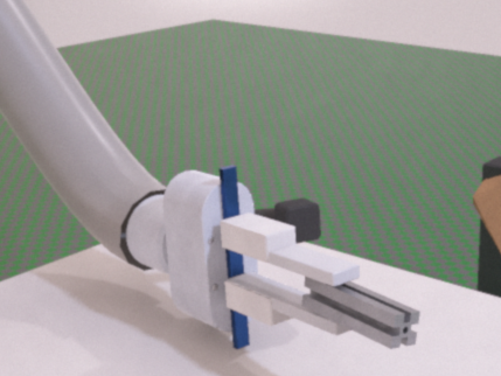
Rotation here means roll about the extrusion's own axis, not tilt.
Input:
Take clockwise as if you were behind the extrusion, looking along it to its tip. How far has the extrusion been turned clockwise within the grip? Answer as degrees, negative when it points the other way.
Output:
-10
